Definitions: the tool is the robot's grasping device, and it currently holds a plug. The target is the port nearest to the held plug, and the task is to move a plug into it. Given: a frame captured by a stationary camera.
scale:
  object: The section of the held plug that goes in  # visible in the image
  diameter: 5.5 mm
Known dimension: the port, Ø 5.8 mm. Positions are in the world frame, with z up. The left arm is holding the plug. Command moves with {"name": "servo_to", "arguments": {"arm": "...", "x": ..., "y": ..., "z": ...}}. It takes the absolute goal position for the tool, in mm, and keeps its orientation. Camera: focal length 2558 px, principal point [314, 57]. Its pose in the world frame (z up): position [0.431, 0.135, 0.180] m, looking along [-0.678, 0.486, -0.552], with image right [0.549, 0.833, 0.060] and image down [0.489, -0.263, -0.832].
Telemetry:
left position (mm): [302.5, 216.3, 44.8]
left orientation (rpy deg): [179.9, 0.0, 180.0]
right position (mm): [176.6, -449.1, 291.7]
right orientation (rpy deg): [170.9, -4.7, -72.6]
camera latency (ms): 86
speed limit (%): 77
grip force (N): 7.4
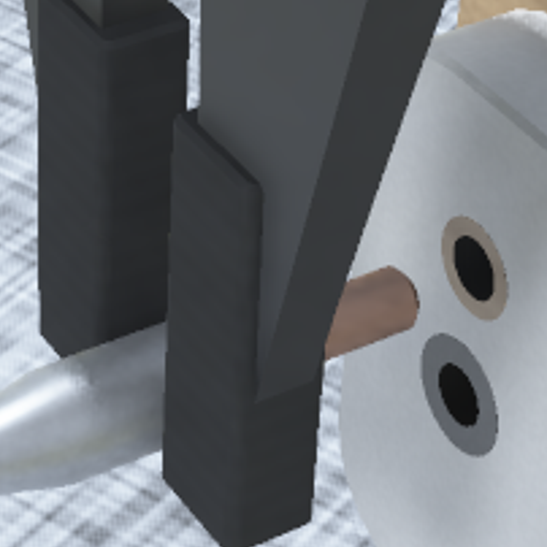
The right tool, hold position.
{"name": "servo_to", "arguments": {"arm": "right", "x": 176.6, "y": -449.1, "z": 291.7}}

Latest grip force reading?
7.4 N

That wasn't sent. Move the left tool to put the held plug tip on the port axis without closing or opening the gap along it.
{"name": "servo_to", "arguments": {"arm": "left", "x": 302.5, "y": 216.3, "z": 44.9}}
